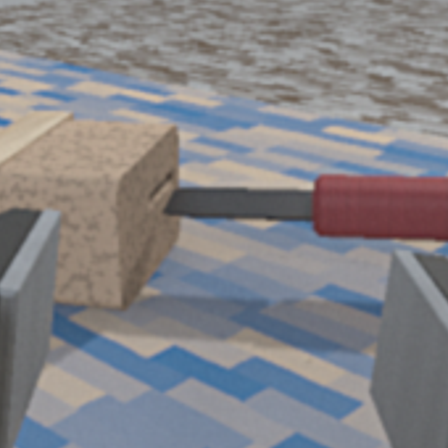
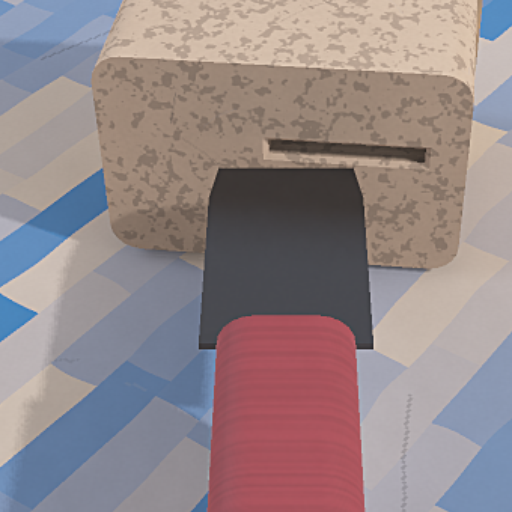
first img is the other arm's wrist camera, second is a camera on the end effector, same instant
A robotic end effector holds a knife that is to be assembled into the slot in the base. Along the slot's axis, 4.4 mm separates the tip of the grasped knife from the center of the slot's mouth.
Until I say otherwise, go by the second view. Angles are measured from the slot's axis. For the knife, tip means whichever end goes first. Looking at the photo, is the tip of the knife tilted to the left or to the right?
To the left.
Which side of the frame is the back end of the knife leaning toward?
Right
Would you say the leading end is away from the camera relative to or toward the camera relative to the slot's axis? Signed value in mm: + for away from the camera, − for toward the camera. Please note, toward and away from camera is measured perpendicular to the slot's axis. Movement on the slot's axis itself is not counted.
1.6
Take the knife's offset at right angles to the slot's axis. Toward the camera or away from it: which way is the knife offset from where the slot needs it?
Away
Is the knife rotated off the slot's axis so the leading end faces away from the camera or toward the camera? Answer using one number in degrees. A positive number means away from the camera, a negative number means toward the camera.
1
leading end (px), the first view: [168, 200]
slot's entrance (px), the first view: [161, 188]
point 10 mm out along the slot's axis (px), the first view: [195, 190]
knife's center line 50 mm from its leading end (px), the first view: [354, 206]
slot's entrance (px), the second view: [346, 153]
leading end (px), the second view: [286, 169]
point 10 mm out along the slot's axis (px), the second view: [340, 192]
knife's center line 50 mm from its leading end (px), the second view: [286, 406]
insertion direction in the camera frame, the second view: [0.12, -0.70, 0.71]
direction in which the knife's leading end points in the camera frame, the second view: [0.00, -0.70, 0.71]
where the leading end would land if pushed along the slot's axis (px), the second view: [289, 152]
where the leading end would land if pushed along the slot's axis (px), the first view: [152, 199]
